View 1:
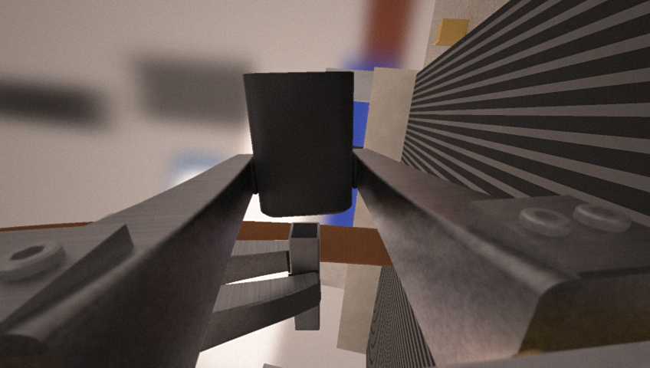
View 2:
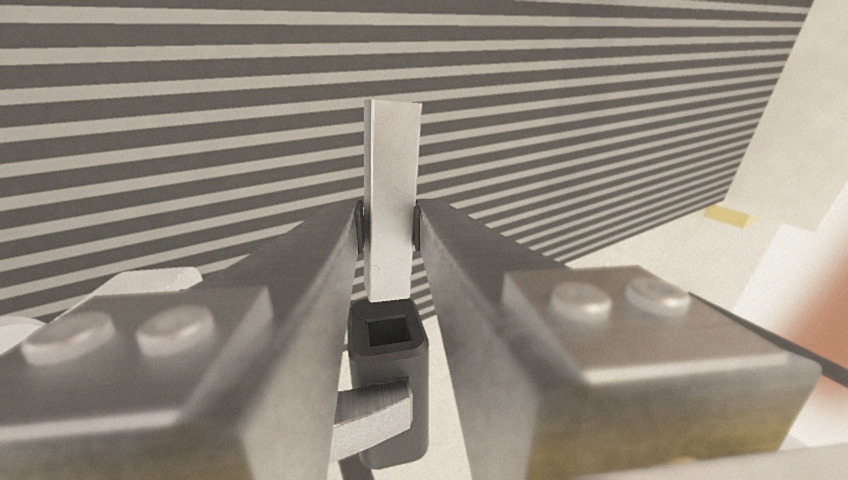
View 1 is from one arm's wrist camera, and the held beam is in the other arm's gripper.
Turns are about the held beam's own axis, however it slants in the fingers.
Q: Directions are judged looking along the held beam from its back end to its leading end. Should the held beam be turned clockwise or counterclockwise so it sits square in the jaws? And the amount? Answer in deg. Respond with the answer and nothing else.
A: 11 deg clockwise
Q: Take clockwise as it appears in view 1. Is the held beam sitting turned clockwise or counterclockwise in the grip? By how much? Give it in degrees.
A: 11 deg clockwise
